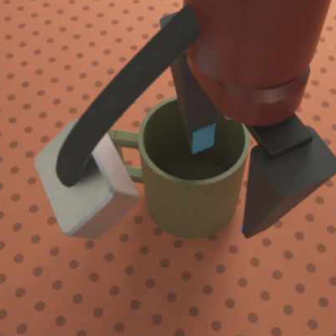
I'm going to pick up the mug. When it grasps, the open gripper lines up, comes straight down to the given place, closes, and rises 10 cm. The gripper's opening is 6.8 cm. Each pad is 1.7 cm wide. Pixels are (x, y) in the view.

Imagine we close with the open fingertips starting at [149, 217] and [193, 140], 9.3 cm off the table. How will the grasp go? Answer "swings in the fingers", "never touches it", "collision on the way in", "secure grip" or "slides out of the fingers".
never touches it
